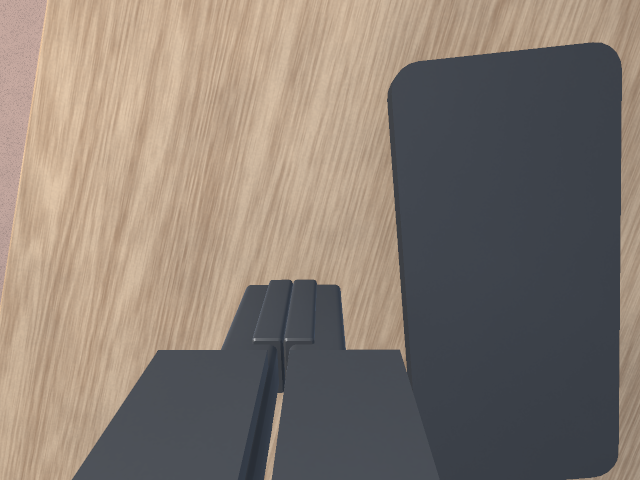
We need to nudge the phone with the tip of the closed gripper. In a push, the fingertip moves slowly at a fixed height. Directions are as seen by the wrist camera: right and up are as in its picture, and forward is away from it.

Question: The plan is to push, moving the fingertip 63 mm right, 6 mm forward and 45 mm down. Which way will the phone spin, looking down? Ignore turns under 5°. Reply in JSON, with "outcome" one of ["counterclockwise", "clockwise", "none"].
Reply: {"outcome": "counterclockwise"}

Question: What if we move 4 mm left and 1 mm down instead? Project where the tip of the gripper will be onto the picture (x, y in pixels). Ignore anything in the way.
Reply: (281, 304)
